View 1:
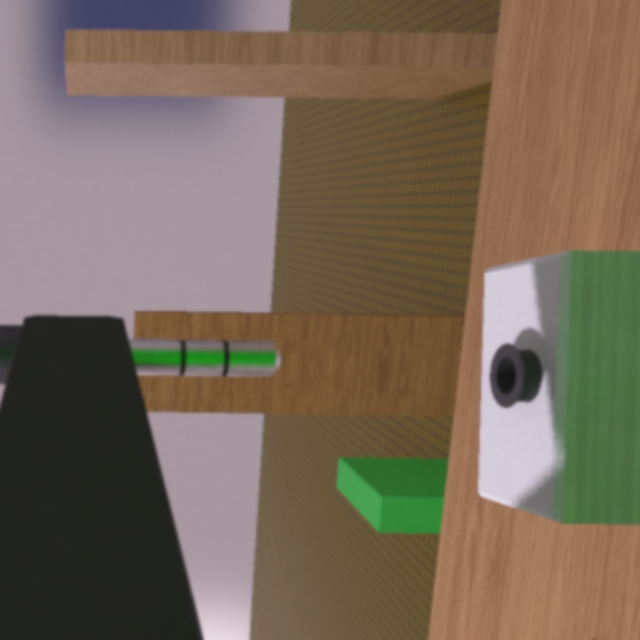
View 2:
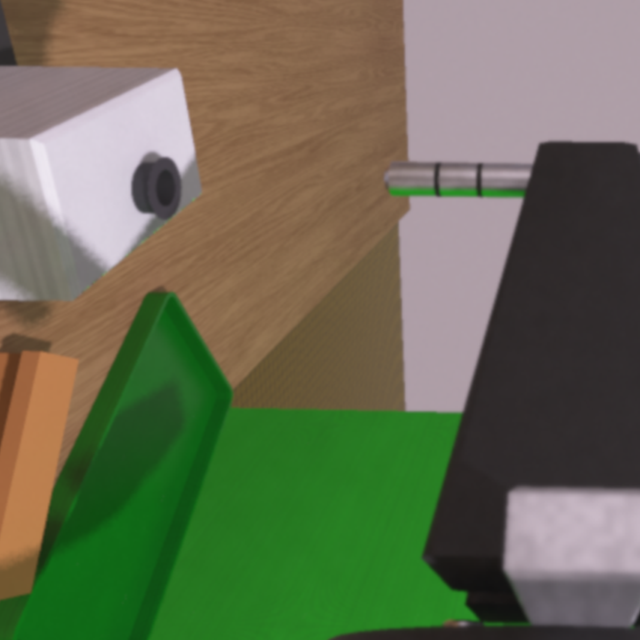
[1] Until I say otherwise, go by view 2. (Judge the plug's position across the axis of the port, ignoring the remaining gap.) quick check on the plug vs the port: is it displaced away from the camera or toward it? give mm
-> away from the camera, 2 mm

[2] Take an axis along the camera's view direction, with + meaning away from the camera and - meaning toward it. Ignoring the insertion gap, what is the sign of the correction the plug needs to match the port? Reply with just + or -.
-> -

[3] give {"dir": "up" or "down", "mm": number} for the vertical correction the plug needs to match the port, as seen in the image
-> {"dir": "down", "mm": 2}

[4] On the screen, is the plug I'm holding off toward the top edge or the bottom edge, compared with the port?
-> top

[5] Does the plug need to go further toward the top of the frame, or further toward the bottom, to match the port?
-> Further toward the bottom
